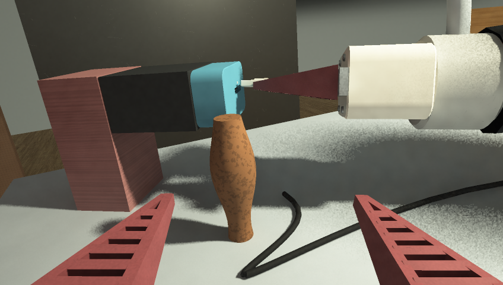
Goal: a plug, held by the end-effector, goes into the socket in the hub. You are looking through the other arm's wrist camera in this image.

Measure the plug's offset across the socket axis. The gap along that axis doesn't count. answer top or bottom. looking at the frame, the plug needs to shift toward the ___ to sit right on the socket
bottom
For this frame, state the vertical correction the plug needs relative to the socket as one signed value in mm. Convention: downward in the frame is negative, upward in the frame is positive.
-4 mm
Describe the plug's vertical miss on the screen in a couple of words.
Too far up
